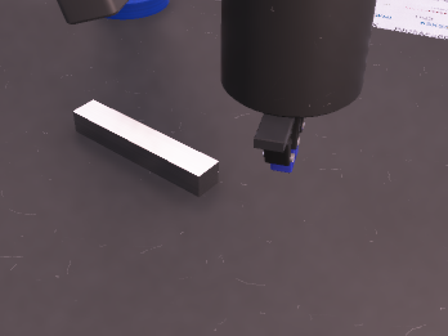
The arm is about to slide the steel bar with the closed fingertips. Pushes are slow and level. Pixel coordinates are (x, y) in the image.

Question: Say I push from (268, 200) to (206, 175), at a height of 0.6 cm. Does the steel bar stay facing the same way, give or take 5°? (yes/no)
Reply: yes
